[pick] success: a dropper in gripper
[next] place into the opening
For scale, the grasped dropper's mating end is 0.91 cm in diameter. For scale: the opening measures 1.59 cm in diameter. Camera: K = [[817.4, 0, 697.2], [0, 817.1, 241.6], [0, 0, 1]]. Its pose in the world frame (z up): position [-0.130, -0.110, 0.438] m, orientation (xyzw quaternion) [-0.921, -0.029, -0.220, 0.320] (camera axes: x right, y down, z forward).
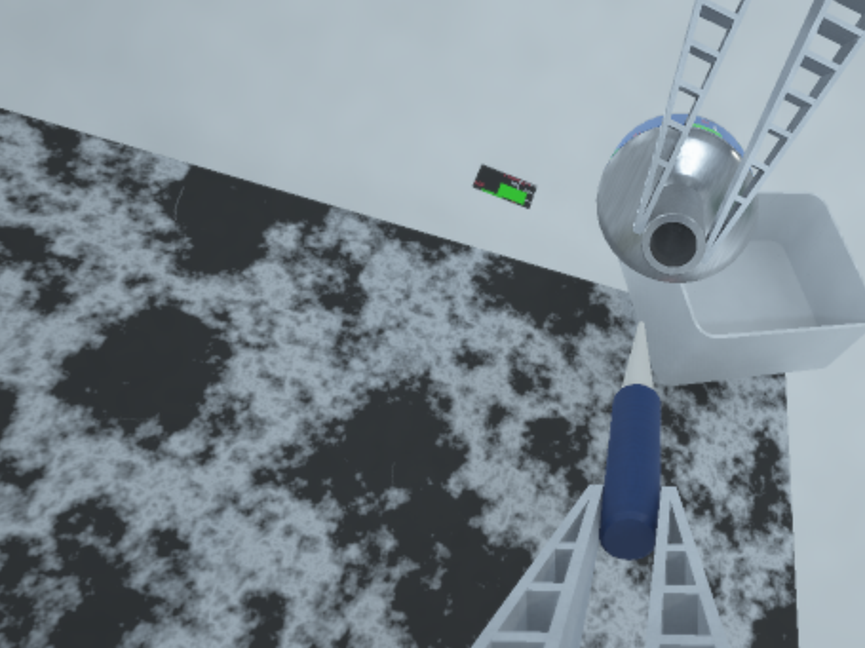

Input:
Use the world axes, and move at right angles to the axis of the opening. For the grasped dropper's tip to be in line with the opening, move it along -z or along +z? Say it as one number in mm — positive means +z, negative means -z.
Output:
+14

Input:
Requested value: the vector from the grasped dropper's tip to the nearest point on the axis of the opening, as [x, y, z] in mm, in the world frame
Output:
[3.7, 6.9, 13.5]

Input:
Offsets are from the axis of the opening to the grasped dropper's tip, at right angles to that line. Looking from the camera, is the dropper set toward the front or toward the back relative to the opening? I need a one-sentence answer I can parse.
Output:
It is set toward the back.

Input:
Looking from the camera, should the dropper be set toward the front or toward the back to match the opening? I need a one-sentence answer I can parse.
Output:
It should be set toward the front.

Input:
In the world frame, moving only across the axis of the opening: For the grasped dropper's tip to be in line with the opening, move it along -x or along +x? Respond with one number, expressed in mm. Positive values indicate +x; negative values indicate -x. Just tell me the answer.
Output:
+4

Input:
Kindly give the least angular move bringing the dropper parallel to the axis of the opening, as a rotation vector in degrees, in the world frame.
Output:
[-3, -1, -4]

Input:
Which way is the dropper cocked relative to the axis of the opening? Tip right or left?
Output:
Left

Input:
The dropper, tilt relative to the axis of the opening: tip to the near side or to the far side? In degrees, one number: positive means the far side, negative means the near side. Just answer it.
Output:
-4

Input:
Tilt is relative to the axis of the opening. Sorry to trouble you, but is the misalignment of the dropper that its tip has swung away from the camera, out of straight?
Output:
No

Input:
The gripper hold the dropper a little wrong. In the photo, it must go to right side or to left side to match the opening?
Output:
Right side

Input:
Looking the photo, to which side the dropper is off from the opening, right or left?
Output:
Left
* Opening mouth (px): (673, 244)
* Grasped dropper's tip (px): (641, 324)
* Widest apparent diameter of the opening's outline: 48 px
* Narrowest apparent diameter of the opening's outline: 45 px
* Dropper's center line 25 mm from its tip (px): (638, 366)
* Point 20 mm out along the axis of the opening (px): (671, 263)
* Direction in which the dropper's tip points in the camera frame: [-0.04, -0.36, 0.93]
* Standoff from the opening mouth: 37 mm
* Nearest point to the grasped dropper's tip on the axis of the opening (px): (669, 282)
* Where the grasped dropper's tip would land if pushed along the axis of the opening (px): (648, 281)
